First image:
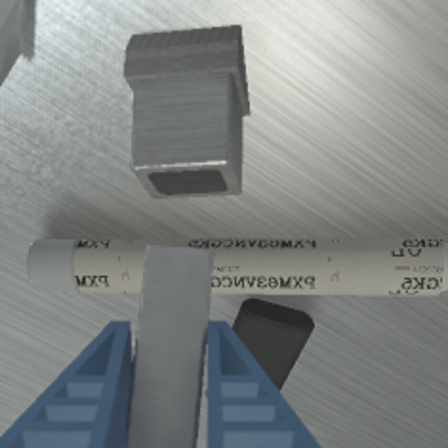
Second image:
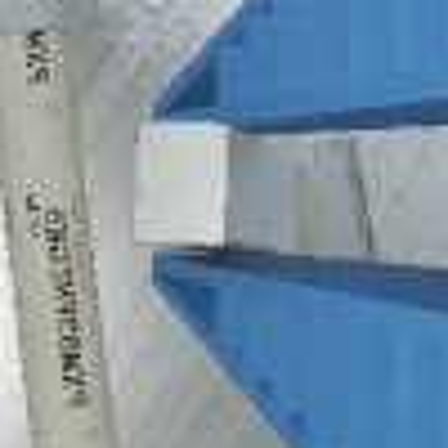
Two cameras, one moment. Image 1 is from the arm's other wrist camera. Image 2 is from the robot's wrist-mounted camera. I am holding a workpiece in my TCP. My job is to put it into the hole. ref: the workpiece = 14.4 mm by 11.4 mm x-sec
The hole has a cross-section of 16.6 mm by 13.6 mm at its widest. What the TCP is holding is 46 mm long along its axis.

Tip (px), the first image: (180, 255)
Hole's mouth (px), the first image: (188, 182)
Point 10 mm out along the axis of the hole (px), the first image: (187, 225)
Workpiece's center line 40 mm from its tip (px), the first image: (162, 438)
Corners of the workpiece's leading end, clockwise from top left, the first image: (148, 243), (212, 249), (211, 267), (151, 262)
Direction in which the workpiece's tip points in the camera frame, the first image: [0.09, -0.97, 0.22]
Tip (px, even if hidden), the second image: (260, 208)
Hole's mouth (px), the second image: (272, 214)
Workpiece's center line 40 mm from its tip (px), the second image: (193, 186)
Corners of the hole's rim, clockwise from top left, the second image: (227, 174), (301, 159), (318, 255), (244, 268)
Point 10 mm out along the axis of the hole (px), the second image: (254, 215)
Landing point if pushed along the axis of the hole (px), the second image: (293, 207)
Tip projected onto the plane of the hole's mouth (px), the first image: (182, 176)
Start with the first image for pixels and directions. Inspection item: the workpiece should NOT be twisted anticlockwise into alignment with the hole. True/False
False
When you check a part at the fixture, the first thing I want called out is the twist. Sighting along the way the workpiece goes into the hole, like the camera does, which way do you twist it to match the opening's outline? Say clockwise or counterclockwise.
counterclockwise
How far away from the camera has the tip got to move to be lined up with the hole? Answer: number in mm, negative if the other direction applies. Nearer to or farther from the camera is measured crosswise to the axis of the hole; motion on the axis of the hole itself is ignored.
3.7
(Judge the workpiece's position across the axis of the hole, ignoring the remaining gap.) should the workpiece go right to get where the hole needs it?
yes
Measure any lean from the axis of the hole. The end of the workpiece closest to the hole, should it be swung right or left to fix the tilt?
It should be swung left.
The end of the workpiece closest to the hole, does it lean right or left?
It leans right.
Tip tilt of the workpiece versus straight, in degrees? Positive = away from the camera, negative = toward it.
+6°
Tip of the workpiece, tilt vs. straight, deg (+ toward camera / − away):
-6°
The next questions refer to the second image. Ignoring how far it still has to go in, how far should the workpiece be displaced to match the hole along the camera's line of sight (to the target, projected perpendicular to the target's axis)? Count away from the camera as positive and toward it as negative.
+3.8 mm
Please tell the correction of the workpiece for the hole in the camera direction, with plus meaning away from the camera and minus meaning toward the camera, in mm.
+3.8 mm
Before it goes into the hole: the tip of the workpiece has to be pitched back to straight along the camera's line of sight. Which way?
Toward the lens
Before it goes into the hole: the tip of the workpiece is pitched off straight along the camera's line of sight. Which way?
Away from the lens
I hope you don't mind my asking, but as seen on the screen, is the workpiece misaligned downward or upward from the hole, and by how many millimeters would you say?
Upward, 1.1 mm
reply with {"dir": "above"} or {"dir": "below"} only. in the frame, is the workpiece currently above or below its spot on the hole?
{"dir": "above"}
